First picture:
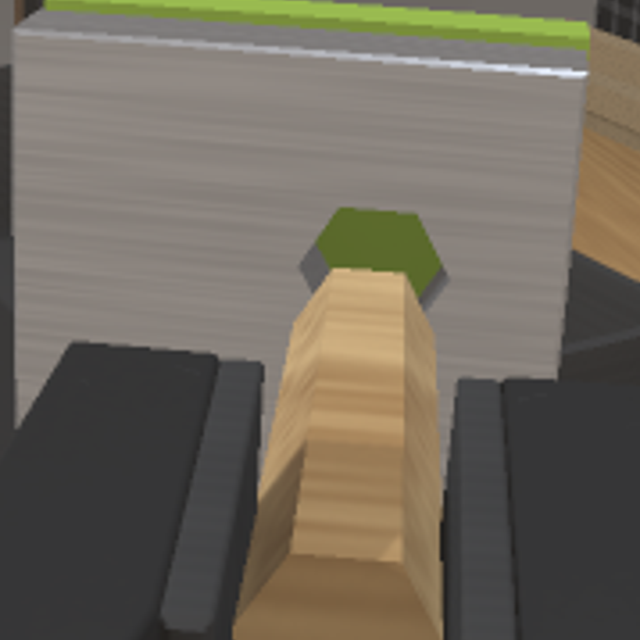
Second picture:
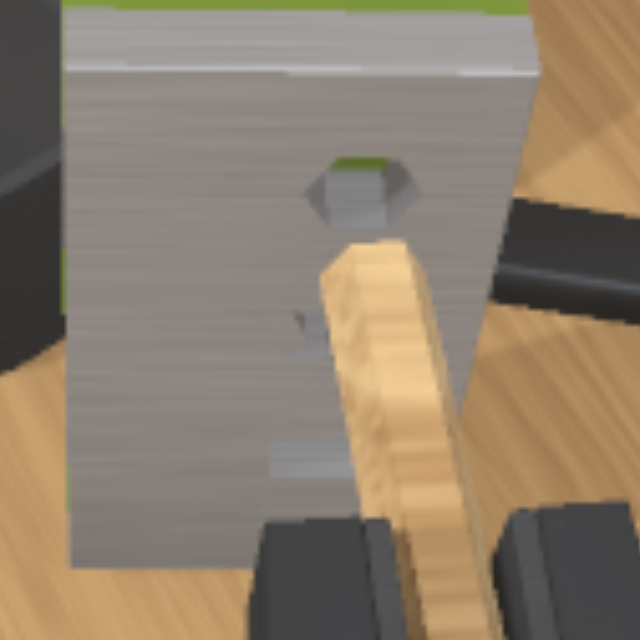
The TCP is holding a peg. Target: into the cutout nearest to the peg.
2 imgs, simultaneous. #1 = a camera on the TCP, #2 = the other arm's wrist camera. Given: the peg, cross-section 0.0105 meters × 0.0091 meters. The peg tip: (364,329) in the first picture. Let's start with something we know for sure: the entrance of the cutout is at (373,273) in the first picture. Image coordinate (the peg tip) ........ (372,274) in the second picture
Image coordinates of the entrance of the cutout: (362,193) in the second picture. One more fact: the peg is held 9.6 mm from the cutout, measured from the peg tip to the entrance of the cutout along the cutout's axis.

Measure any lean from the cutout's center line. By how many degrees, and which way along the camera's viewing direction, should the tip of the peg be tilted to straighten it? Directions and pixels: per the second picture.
3° toward the camera

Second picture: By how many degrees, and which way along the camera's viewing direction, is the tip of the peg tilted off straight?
3° away from the camera

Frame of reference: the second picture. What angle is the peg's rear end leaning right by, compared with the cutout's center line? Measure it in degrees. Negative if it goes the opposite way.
+5

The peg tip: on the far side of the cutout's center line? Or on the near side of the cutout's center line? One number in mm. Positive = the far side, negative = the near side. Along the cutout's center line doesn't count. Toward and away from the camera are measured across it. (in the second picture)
+0.9

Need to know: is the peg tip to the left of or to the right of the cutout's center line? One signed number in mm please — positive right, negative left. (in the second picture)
+0.1

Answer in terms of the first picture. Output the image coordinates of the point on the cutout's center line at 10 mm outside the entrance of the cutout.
(360,320)

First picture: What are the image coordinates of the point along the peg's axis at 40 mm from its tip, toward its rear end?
(343,571)

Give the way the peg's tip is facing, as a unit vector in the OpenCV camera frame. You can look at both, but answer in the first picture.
[0.09, -0.22, 0.97]

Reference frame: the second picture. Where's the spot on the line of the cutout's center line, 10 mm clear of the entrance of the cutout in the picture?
(370,272)

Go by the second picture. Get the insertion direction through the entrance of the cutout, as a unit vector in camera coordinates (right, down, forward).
[0.04, -0.78, 0.62]

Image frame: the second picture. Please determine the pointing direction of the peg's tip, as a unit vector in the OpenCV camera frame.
[-0.04, -0.73, 0.68]

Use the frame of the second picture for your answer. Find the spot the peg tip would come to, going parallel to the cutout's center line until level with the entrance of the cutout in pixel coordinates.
(365,199)

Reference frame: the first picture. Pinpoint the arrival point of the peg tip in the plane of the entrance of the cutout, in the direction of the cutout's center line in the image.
(376,283)

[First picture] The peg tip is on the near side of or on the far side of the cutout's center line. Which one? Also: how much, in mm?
far side, 0.8 mm

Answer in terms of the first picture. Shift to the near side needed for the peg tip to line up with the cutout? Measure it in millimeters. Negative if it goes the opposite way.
+0.8
